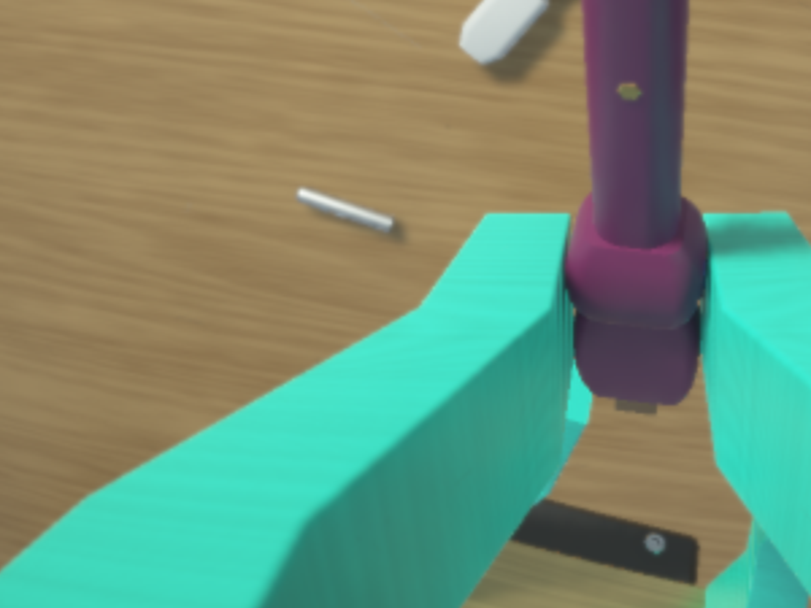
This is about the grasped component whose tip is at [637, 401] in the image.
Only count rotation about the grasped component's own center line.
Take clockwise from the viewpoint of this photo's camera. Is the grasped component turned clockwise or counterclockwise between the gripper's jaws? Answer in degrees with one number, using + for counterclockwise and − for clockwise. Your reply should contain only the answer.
-8
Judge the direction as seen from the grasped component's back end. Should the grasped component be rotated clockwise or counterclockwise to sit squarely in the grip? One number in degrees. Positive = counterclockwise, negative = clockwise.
+8
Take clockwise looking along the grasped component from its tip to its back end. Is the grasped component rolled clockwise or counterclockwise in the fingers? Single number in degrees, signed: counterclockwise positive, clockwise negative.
+8
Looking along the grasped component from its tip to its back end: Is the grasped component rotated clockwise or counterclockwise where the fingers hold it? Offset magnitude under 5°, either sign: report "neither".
counterclockwise
